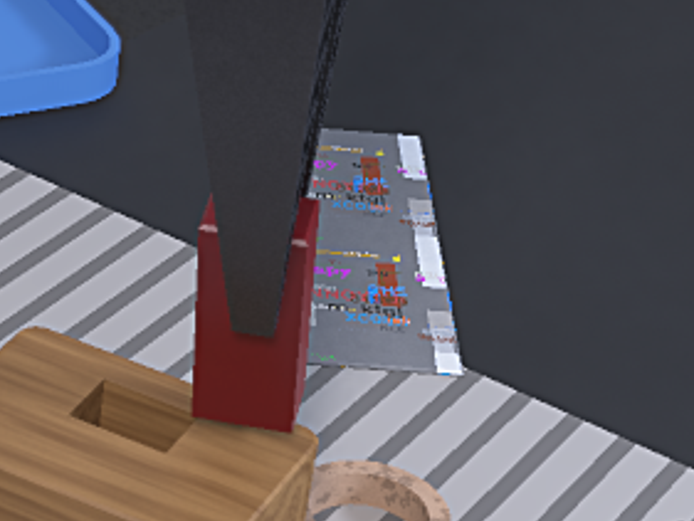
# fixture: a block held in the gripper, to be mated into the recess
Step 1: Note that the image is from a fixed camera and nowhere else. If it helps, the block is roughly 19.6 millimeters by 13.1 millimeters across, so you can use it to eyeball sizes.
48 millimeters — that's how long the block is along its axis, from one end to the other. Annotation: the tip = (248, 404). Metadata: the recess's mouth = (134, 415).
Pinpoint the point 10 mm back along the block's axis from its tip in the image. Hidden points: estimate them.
(250, 366)
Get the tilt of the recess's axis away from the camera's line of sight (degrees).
54
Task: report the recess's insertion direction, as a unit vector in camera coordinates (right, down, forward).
[-0.10, 0.79, 0.60]
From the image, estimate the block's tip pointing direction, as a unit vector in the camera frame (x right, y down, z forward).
[-0.01, 0.70, 0.71]
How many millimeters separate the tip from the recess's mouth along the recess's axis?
4.1 mm
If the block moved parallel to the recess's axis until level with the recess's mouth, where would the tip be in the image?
(245, 421)
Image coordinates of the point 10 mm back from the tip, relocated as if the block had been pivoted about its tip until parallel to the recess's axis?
(254, 361)
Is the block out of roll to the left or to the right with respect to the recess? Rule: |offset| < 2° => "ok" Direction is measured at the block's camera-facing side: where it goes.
right
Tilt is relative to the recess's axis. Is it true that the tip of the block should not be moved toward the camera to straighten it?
No
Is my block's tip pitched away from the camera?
Yes.
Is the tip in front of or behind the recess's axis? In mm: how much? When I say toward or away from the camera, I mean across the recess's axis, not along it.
2.9 mm behind
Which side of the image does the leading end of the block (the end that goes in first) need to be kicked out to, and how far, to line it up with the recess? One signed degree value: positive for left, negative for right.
4°
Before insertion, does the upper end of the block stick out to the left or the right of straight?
left
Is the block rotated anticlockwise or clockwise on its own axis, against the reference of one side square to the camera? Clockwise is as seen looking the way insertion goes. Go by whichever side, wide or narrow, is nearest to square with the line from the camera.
clockwise
